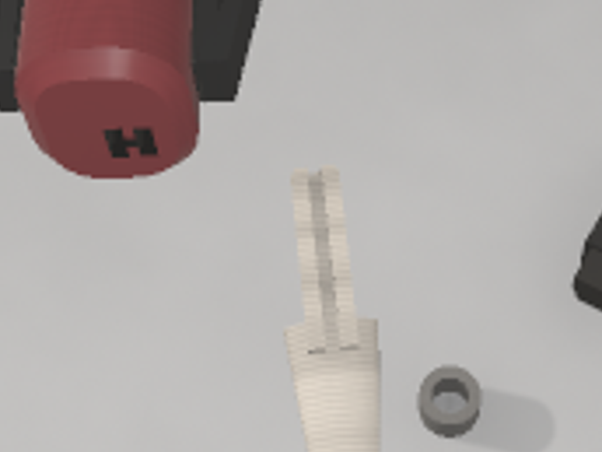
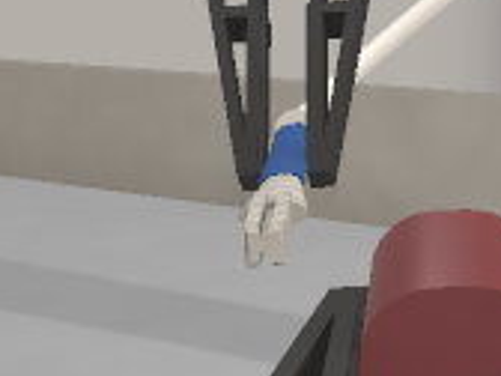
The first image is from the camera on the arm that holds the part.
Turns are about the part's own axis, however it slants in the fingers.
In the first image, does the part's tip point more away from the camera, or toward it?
Away

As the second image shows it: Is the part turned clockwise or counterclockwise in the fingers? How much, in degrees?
0 degrees
